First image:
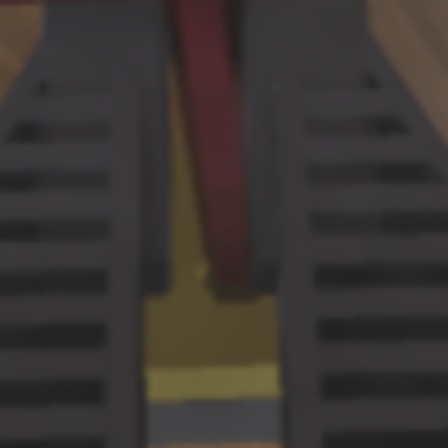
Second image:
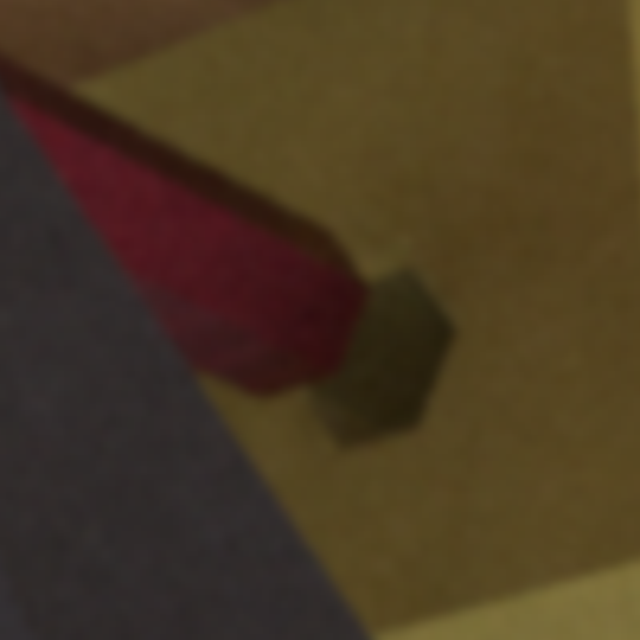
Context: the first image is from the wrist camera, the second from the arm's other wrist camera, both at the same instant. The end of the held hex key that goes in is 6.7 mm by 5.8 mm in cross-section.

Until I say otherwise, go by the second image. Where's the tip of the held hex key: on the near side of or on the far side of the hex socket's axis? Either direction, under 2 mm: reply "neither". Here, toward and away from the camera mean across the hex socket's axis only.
neither
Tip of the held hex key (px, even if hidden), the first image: (235, 258)
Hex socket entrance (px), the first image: (235, 272)
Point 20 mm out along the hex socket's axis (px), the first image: (225, 188)
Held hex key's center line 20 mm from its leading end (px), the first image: (224, 170)
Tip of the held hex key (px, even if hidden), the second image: (303, 319)
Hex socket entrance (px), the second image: (363, 351)
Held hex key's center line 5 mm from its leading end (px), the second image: (214, 272)
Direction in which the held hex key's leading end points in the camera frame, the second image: [0.75, 0.37, 0.56]
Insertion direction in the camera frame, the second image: [0.75, 0.37, 0.56]
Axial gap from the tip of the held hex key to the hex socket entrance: 4 mm
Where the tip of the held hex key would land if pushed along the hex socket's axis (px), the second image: (366, 351)
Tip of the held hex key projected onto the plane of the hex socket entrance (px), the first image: (236, 272)
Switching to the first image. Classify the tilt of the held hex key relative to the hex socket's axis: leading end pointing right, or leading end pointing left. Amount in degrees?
0.0°
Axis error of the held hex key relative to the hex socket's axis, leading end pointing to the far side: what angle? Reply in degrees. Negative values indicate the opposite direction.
0.0
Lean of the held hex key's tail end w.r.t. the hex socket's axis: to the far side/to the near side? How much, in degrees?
0.0°
